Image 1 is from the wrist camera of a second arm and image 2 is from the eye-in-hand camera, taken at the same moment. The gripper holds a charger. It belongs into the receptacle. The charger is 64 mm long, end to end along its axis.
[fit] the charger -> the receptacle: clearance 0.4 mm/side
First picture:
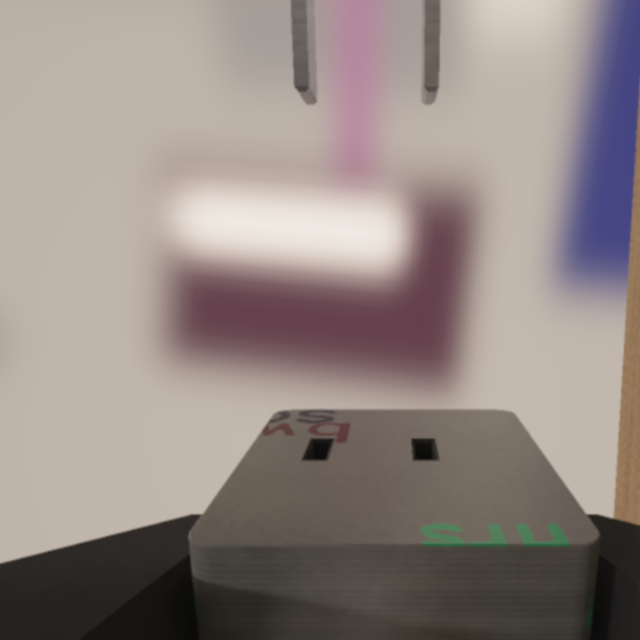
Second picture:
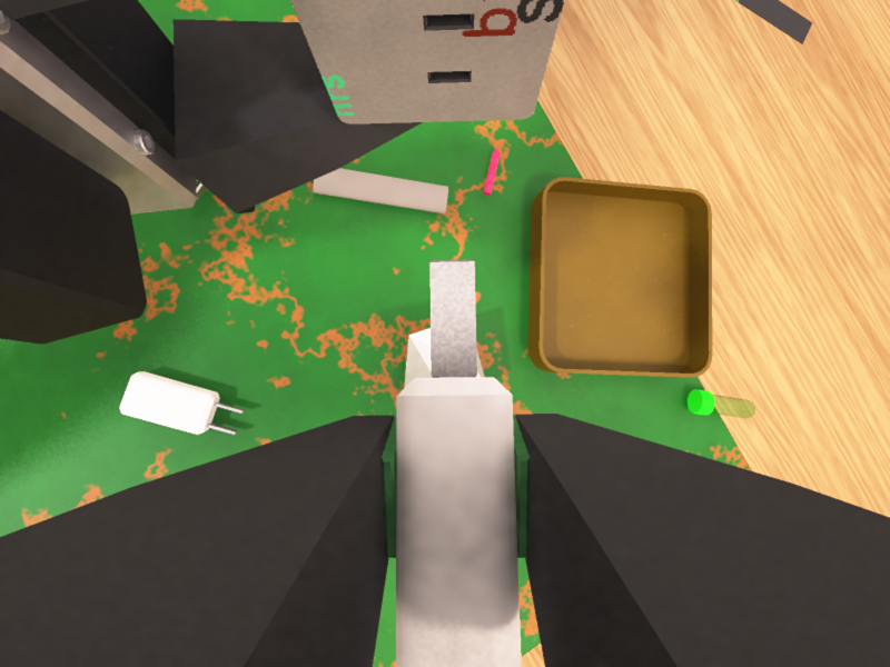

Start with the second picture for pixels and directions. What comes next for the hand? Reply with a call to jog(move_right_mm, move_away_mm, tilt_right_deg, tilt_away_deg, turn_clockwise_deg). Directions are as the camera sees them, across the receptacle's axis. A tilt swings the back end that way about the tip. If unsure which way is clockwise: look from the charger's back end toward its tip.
jog(0.0, 0.0, 0, 0, 0)

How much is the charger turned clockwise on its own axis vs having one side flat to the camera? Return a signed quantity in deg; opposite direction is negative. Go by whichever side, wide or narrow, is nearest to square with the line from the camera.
0
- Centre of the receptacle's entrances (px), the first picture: (371,448)
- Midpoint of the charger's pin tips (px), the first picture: (368,98)
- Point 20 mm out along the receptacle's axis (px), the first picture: (369,279)
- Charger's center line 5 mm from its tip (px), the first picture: (367,44)
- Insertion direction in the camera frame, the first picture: [0.00, 0.97, 0.26]
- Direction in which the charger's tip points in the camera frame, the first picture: [0.00, 0.97, 0.26]
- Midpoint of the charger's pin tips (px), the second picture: (452,272)
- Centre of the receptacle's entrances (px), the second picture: (449,51)
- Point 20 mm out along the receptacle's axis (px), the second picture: (450,163)
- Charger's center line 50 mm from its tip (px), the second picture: (457,618)
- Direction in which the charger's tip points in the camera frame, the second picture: [-0.01, -0.99, 0.15]
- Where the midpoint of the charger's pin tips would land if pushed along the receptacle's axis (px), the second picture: (449,51)
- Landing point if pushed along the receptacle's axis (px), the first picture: (371,448)

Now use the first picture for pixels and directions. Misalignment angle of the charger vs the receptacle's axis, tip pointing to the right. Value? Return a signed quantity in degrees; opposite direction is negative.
0
